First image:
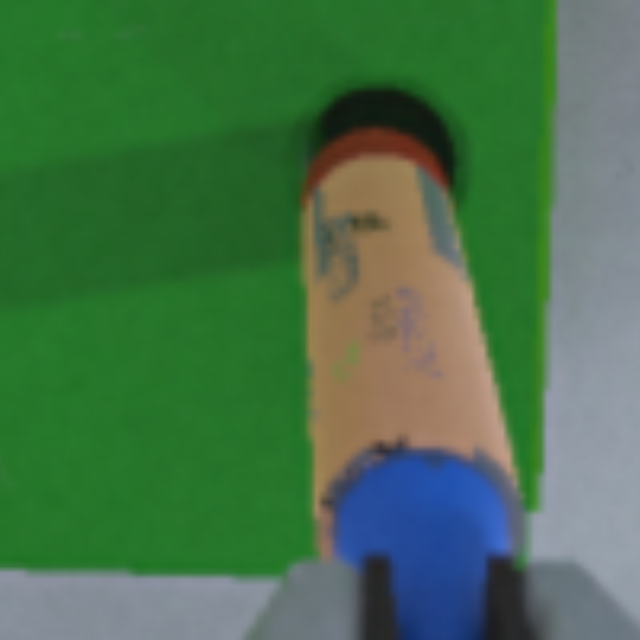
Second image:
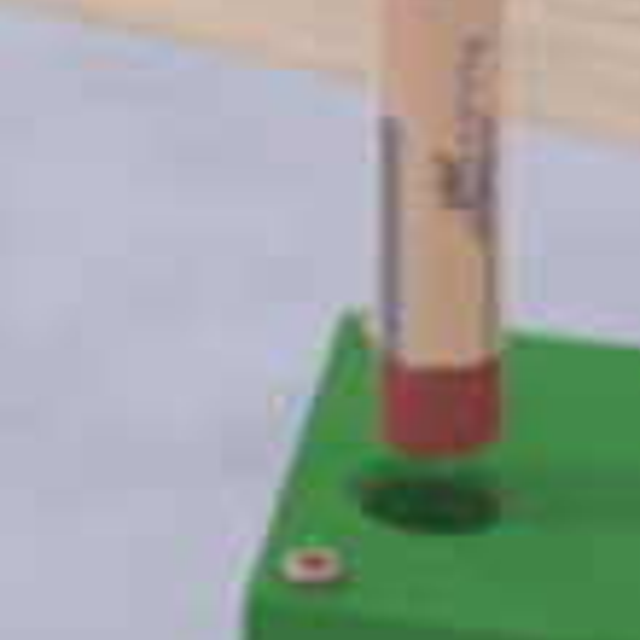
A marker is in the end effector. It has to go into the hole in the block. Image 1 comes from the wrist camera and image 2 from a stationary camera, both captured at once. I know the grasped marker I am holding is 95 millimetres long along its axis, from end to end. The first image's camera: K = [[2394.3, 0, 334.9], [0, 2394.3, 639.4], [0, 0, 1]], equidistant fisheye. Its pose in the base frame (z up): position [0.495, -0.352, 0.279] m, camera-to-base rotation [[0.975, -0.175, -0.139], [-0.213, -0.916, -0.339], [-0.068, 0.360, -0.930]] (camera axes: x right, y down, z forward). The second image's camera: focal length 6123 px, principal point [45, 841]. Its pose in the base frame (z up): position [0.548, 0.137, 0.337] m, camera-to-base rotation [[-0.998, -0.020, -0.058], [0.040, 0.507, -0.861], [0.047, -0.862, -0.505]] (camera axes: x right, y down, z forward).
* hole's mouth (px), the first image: [378, 164]
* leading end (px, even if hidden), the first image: [374, 195]
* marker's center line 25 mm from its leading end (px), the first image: [387, 287]
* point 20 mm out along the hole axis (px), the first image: [365, 206]
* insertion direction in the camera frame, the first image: [0.07, -0.36, 0.93]
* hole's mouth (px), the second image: [432, 496]
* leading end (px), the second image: [439, 439]
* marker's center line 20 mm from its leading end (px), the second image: [439, 239]
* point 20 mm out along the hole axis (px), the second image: [448, 307]
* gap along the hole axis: 5.2 mm
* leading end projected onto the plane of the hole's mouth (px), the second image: [435, 487]
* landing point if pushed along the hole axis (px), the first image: [377, 184]
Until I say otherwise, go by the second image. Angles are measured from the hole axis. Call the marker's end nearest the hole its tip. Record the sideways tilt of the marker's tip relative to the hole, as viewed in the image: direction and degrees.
Right, 5°
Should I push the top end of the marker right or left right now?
Right
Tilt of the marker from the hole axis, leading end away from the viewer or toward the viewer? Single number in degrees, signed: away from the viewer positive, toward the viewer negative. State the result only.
-6
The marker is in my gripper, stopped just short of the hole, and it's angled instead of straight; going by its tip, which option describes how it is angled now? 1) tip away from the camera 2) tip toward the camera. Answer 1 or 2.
2
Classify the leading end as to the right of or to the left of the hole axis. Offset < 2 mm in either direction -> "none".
none
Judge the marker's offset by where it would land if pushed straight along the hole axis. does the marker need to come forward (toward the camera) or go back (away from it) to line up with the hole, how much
forward, 1.8 mm
